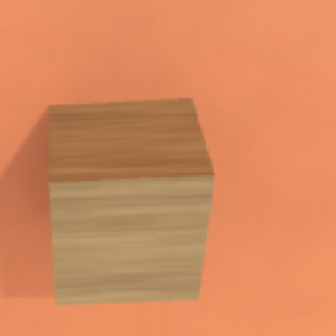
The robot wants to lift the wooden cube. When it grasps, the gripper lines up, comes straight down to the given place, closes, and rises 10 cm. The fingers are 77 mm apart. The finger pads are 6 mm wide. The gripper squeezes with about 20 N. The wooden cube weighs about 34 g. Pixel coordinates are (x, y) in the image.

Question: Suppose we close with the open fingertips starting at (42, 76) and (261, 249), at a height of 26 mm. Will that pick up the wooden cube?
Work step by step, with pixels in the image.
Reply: Way in: clear.
The fingers overlap it by 13 mm from their tips.
They meet a corner or a slope.
That's too steep for friction to hold.
Answer: No
